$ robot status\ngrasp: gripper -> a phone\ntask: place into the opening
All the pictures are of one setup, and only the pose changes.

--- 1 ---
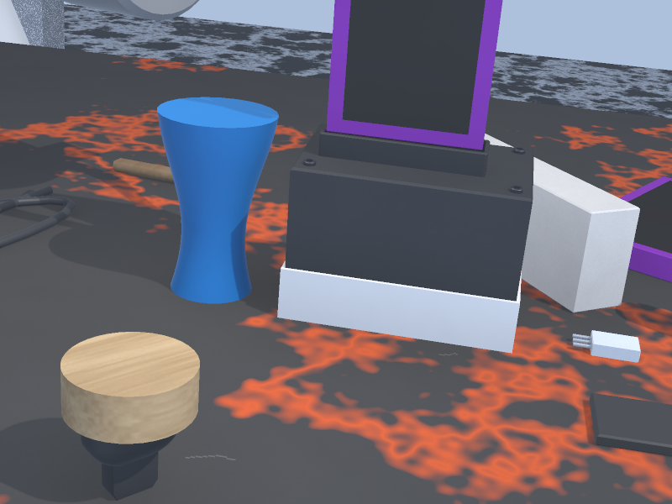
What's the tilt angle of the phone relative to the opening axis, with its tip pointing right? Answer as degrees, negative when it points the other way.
0

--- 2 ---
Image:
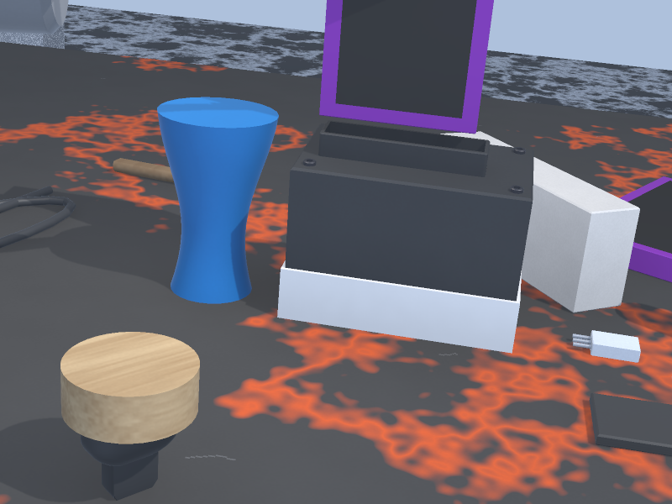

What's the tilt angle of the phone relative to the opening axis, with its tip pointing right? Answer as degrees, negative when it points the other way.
0

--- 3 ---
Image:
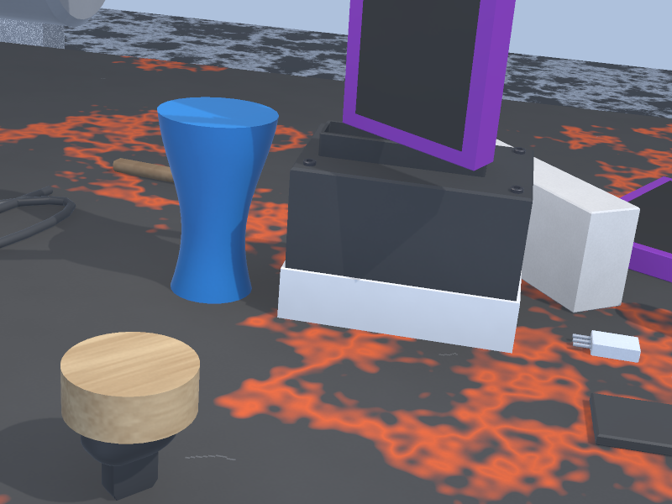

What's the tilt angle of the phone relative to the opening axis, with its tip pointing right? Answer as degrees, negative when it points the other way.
0

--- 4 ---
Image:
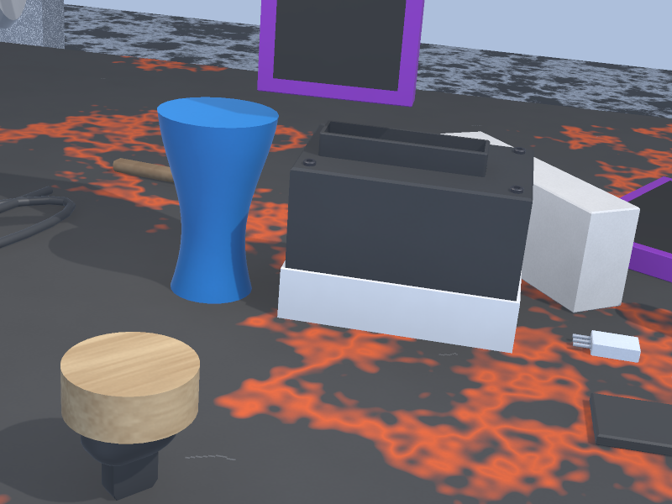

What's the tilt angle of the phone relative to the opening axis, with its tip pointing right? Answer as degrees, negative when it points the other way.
0

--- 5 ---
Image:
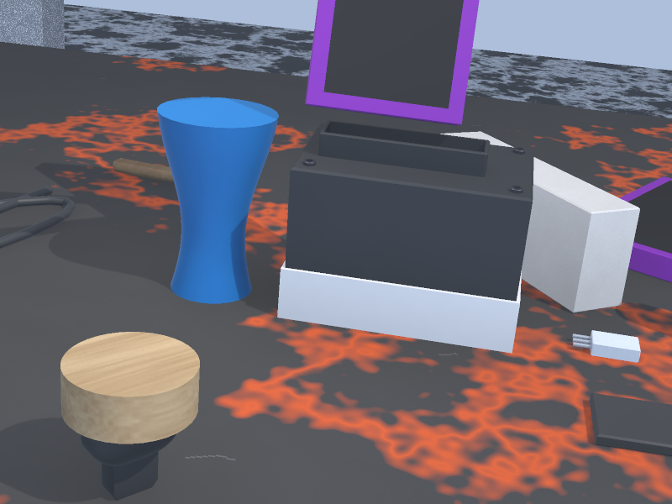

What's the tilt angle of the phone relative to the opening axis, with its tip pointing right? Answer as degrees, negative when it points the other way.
-2

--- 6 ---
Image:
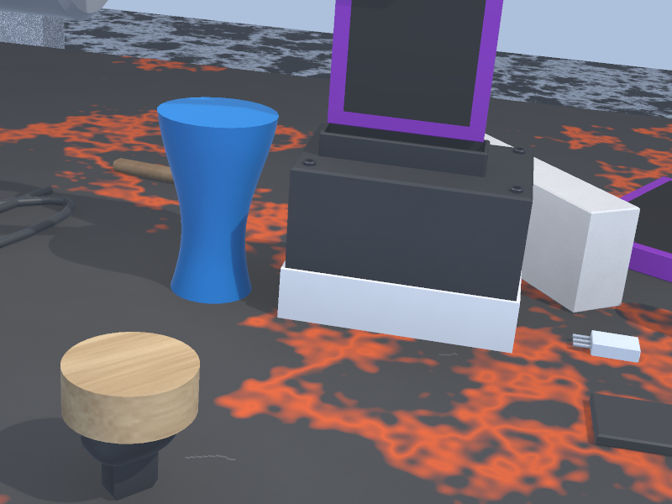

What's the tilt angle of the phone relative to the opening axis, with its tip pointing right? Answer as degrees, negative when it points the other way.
0

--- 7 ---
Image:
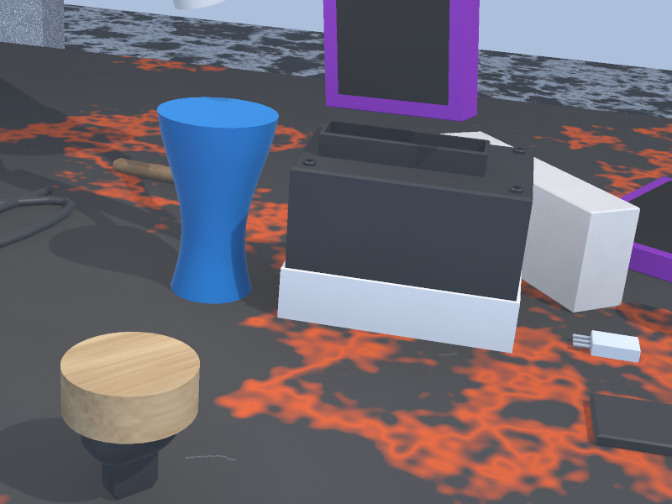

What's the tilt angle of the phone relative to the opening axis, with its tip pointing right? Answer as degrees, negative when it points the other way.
6

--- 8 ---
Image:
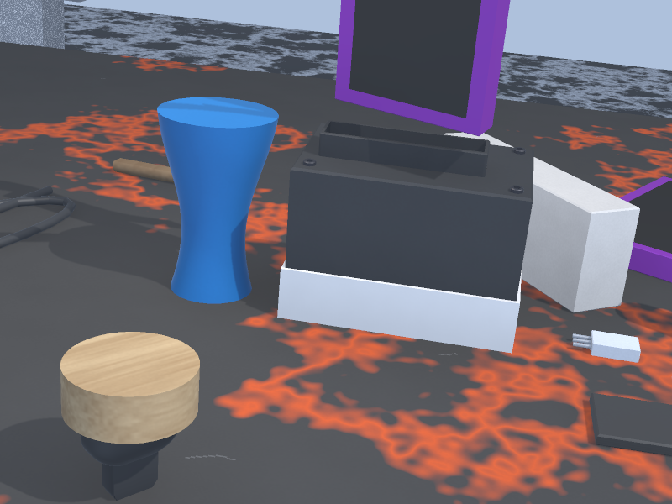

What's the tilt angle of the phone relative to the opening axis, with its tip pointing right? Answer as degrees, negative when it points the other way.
0
